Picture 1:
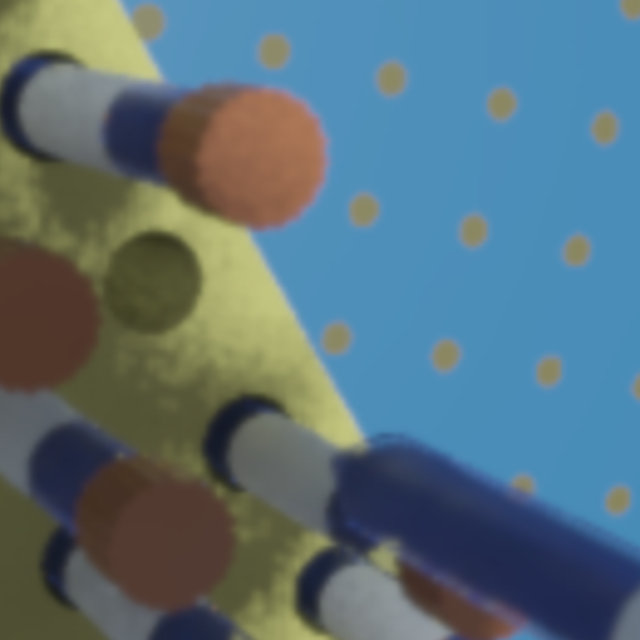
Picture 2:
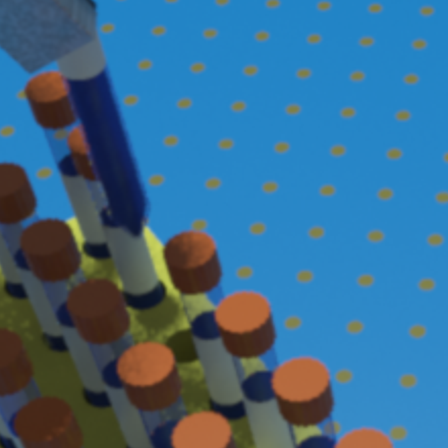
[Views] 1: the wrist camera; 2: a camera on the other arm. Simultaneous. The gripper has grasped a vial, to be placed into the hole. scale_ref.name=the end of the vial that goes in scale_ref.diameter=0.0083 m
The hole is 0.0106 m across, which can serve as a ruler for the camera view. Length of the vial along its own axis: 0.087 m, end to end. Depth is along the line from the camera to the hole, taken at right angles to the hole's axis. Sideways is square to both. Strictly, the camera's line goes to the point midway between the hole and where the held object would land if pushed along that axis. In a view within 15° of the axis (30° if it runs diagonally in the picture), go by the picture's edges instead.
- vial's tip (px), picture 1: [341, 460]
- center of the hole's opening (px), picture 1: [153, 282]
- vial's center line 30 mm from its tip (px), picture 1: [550, 574]
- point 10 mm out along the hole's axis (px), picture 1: [193, 300]
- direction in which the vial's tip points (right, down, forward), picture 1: [-0.43, -0.23, 0.87]
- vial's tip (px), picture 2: [137, 235]
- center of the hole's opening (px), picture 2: [187, 345]
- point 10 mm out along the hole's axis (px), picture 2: [177, 316]
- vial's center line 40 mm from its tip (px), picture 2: [86, 77]
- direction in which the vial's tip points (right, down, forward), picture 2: [0.02, 0.60, 0.80]
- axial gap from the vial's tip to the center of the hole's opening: 42.8 mm
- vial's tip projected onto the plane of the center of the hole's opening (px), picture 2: [181, 370]
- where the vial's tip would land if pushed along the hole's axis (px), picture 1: [144, 354]

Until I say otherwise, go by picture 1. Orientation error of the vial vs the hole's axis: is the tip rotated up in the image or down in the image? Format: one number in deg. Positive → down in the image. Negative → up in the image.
0

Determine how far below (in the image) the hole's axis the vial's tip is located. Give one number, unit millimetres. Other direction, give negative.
6.8
